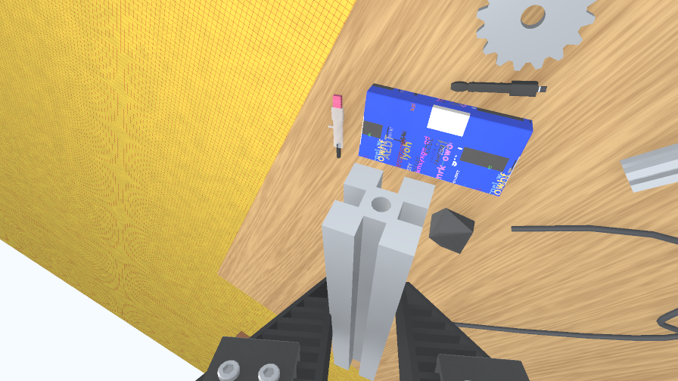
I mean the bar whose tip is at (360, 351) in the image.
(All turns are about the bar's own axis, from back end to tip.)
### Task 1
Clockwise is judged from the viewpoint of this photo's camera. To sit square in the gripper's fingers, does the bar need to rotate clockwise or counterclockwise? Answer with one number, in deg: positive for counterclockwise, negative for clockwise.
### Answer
17
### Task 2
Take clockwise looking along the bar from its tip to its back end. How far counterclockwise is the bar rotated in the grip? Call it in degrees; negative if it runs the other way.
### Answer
17
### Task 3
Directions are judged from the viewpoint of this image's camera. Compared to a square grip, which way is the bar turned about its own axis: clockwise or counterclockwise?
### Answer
Clockwise
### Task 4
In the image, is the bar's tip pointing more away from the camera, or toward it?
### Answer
Away
